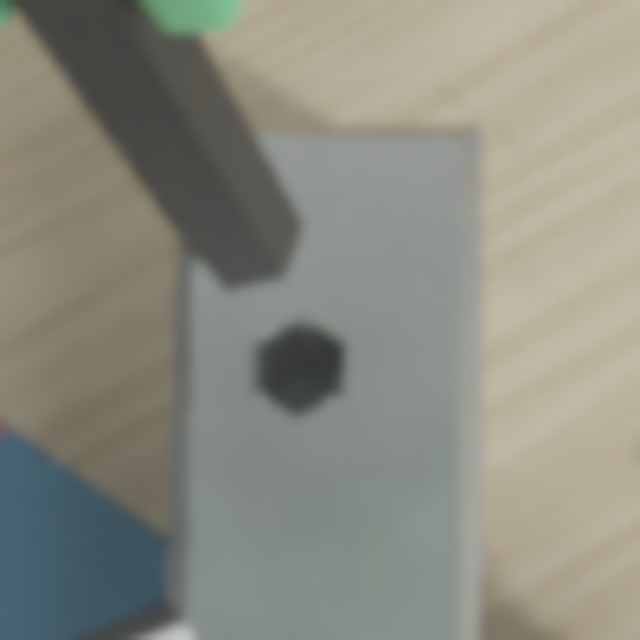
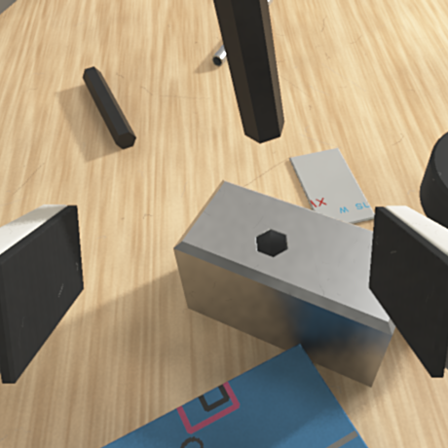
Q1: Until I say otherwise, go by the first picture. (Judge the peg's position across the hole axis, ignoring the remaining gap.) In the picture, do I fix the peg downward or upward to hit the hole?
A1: Fix it downward in the picture.
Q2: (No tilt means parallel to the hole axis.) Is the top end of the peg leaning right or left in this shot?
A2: Left.
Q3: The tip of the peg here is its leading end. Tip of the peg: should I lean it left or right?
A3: Left.
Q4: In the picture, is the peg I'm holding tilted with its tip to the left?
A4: No
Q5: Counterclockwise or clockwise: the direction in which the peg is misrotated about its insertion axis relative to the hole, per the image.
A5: clockwise
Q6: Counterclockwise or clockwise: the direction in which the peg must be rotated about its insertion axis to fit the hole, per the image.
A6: counterclockwise
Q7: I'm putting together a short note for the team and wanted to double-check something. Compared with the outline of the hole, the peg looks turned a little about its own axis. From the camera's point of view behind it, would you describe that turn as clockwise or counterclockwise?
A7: Clockwise
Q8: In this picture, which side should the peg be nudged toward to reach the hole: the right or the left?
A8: It should be nudged toward the right.
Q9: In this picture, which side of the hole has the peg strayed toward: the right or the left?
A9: It has strayed toward the left.
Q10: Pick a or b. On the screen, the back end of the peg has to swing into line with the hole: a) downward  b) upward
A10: a
